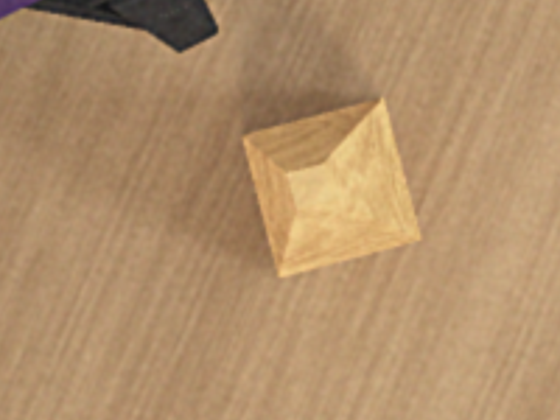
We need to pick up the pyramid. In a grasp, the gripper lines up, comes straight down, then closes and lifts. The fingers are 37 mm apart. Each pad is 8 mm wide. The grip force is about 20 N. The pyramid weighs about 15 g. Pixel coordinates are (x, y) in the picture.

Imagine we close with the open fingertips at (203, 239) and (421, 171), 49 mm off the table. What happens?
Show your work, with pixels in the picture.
Way in: clear.
The fingers overlap it by 17 mm from their tips.
Width at the pads: 11 mm
Once gripped, the pads press on it about 10° from head-on.
Weight: about 15 g
Center of mass: (326, 187), 3 mm horizontally from the middle of where it's gripped
The pads can hold that.
Answer: It's held firmly, and lifts cleanly.
